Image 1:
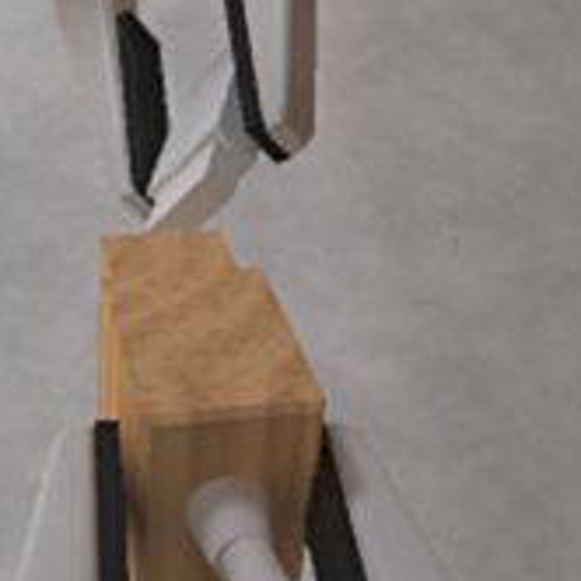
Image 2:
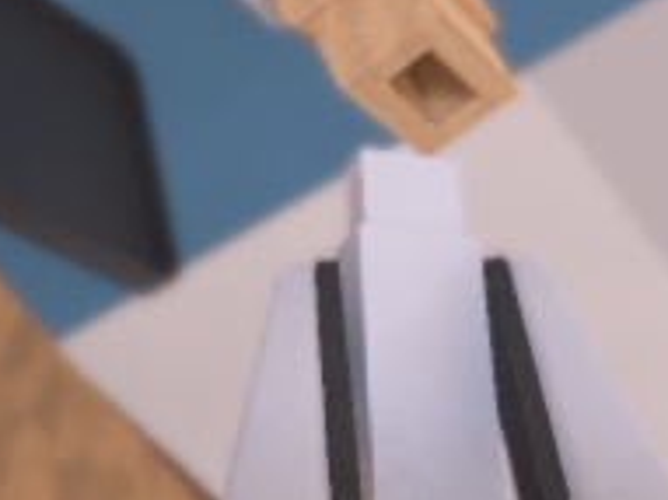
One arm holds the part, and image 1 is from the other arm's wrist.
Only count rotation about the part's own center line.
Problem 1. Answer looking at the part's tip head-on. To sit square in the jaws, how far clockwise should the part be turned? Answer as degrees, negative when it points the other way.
18
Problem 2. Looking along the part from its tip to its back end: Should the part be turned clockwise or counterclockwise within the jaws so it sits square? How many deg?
18 degrees clockwise
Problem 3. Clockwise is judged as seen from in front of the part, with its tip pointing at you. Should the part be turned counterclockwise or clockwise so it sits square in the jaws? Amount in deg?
18 degrees clockwise
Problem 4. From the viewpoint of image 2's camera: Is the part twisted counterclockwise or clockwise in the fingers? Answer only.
clockwise
